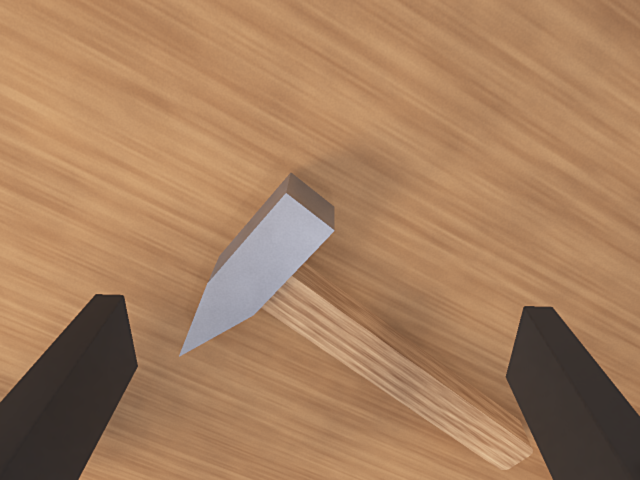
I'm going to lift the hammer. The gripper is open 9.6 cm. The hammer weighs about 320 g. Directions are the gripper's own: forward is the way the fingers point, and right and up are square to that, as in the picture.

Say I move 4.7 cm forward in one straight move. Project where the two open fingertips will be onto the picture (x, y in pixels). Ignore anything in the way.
(183, 246) and (466, 253)

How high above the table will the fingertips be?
3.9 cm

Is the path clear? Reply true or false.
true

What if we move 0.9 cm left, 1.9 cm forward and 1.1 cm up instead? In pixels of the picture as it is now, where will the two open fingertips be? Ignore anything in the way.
(117, 257) and (463, 266)

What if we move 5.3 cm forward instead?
(187, 237) and (461, 245)
